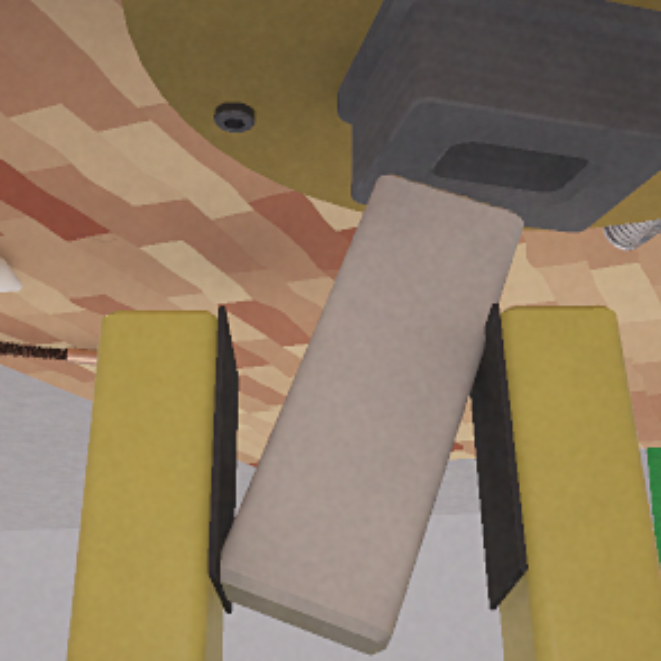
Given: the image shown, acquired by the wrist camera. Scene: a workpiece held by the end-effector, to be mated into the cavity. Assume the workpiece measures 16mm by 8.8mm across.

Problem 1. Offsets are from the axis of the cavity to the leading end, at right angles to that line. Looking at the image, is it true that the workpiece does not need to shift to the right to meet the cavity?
No

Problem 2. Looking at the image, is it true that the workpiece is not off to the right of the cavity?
Yes

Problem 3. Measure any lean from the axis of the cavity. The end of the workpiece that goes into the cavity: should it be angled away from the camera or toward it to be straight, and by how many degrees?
Toward the camera, 12.4°

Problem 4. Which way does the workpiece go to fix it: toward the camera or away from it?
Away from the camera, 11.6 mm.

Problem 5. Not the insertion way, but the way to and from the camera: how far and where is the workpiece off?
11.6 mm too close to the camera

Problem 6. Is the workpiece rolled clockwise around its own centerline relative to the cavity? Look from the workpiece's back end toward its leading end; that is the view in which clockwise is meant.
No

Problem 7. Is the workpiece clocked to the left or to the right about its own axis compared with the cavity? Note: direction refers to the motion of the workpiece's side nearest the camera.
Left

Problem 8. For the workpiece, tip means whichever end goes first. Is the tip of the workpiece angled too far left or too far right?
Too far right

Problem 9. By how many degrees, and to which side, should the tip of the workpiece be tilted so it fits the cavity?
17.1° to the left
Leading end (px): (448, 211)
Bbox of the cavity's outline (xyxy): [433, 148, 589, 200]

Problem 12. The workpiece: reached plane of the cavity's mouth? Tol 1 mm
No
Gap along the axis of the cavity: 9.9 mm
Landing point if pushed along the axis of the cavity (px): (446, 130)
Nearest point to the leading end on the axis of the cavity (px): (513, 251)
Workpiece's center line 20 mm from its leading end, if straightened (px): (452, 392)
